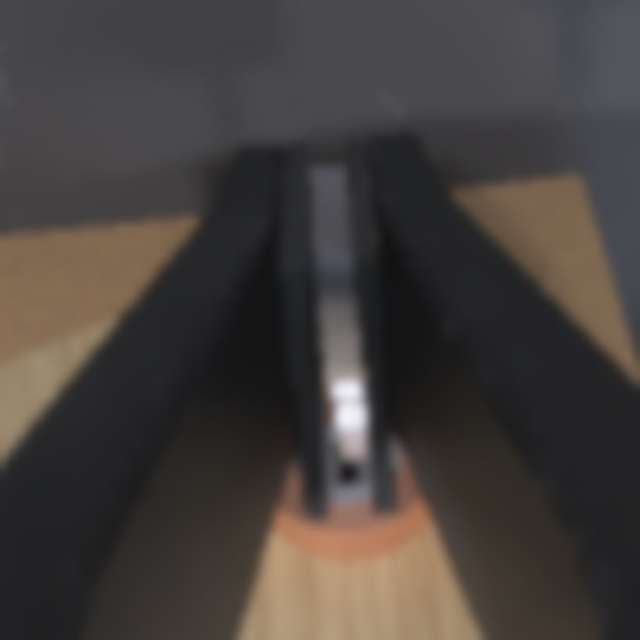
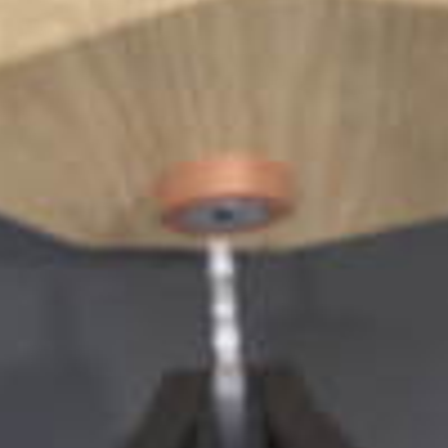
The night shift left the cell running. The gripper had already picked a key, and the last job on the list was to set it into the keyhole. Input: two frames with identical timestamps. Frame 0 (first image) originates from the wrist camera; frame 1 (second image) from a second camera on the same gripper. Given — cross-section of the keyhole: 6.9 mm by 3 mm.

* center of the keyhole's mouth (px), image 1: [348, 462]
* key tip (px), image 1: [354, 450]
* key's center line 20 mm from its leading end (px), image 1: [343, 333]
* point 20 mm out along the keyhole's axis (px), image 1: [336, 347]
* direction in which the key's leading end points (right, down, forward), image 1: [0.05, 0.79, 0.60]
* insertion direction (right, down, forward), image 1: [0.05, 0.80, 0.59]
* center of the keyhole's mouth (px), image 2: [223, 215]
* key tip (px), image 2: [219, 242]
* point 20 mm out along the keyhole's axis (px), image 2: [233, 344]
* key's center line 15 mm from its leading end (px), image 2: [226, 340]
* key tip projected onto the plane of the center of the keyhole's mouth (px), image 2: [217, 212]
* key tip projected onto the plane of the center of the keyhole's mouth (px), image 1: [356, 475]
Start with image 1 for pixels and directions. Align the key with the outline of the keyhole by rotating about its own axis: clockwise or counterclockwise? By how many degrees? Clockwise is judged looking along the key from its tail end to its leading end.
Can't tell exactly from this view: somewhere between 16 degrees clockwise and 19 degrees counterclockwise. I'd look again from closer, or from another side.
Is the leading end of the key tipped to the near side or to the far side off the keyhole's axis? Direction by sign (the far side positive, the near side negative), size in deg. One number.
1
